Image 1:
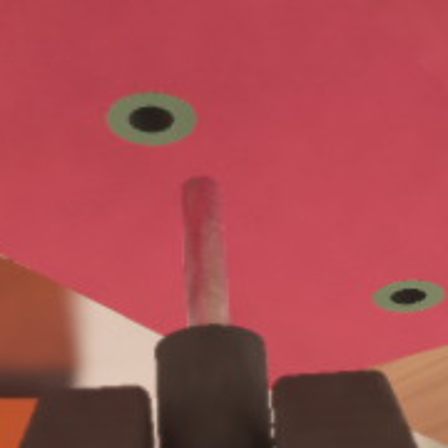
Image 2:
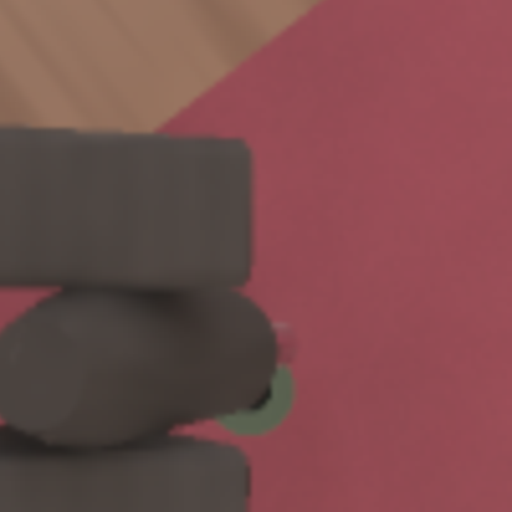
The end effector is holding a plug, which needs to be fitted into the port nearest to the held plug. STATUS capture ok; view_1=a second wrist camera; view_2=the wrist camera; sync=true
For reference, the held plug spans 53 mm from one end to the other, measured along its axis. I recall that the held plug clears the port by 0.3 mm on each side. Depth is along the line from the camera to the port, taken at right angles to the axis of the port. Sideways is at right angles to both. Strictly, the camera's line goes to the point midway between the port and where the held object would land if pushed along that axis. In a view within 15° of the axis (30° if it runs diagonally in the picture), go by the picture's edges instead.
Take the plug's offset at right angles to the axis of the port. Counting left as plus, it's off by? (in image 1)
-5 mm

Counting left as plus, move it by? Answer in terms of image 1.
5 mm

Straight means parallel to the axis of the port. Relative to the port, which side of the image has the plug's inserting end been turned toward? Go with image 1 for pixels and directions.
Left

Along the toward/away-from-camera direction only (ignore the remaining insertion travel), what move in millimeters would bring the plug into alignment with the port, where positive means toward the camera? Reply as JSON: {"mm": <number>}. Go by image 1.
{"mm": 4}

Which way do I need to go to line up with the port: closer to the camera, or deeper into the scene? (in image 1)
Closer to the camera.
